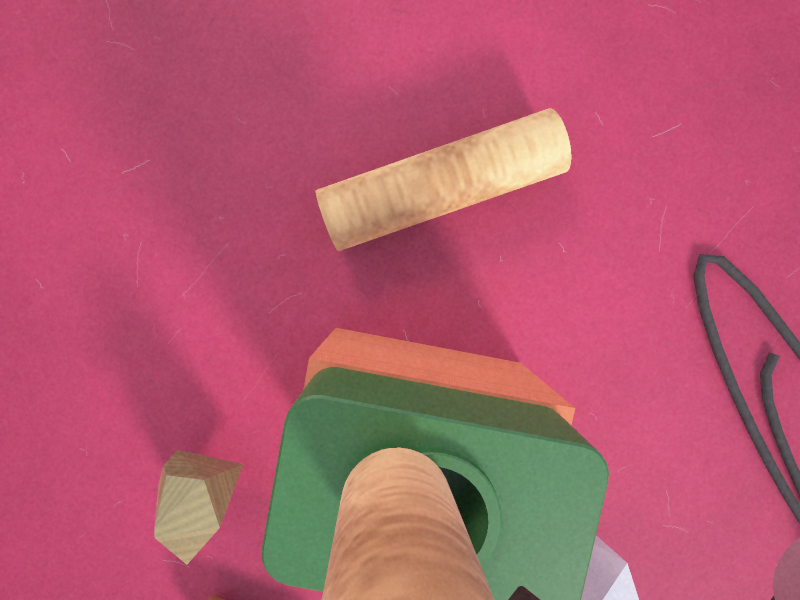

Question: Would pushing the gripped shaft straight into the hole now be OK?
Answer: Not yet. Swing the gripped shaft's back end 2° to the left and 5° further from the camera, pivoting on its tip. Move the gripped shaft 7.3 mm to the right and 5.8 mm further from the camera. Then push it straight in.
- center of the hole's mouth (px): [430, 522]
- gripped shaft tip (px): [396, 503]
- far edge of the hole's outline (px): [434, 577]
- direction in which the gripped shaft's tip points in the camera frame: [-0.04, 0.01, 1.00]
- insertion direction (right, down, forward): [-0.01, -0.08, 1.00]
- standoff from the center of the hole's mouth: 1.4 mm
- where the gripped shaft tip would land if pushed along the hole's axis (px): [396, 500]
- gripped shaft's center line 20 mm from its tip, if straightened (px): [396, 554]
